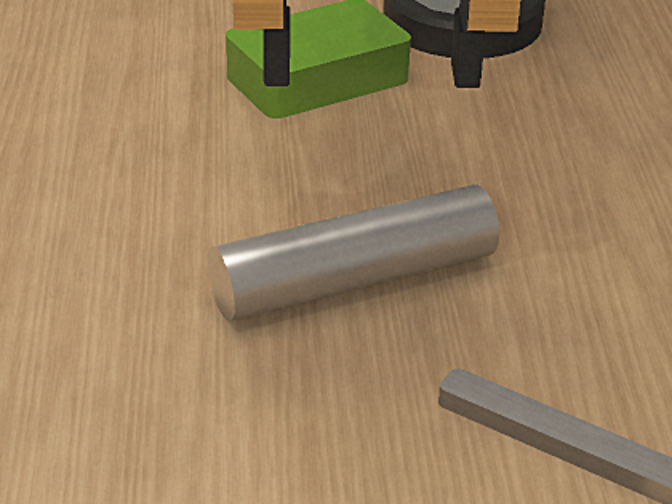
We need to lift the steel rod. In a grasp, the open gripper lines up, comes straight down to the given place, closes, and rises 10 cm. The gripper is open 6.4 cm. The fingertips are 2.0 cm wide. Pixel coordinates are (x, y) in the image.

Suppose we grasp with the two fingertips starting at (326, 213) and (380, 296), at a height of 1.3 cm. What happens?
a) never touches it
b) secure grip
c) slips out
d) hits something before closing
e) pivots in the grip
b
